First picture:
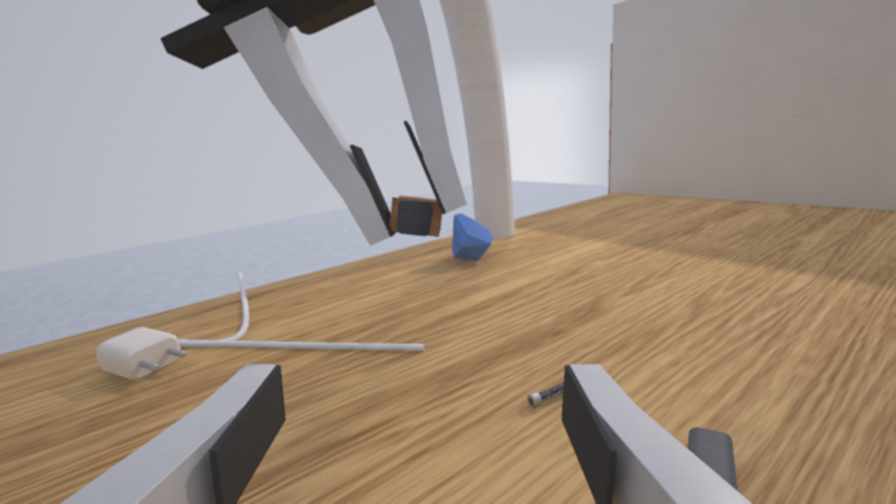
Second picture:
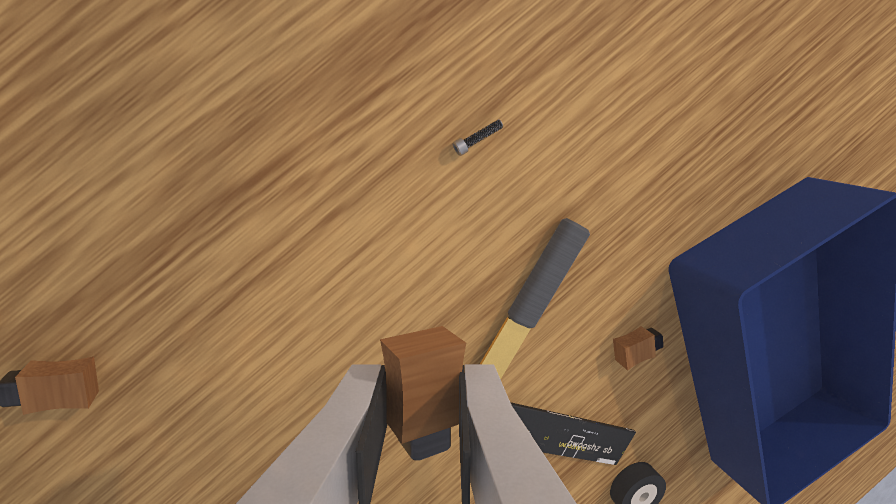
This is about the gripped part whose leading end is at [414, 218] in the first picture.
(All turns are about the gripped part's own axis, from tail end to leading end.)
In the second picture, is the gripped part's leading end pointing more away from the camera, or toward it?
Away
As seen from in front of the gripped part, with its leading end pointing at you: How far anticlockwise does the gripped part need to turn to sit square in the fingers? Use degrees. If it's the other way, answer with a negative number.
29
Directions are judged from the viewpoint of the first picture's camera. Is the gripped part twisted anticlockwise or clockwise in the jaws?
Clockwise
